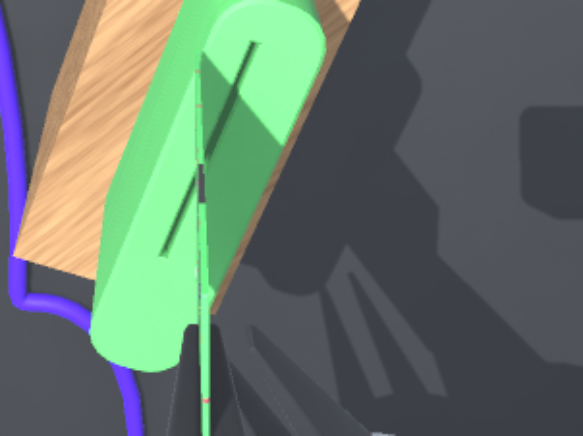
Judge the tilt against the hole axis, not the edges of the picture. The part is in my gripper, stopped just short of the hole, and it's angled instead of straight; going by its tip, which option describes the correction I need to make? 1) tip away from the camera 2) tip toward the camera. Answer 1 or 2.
2

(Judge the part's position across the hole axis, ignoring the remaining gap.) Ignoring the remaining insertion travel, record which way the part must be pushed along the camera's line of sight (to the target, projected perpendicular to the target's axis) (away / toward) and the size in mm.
Toward, 1.1 mm

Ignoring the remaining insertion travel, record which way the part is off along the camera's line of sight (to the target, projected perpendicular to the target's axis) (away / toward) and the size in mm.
Away, 1.1 mm

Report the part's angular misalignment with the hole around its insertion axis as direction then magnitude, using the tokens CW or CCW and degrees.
CCW 21

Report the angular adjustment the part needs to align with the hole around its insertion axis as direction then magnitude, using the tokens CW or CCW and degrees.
CW 21

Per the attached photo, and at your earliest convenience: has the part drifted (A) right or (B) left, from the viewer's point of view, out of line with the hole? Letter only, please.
B

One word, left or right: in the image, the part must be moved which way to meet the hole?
right
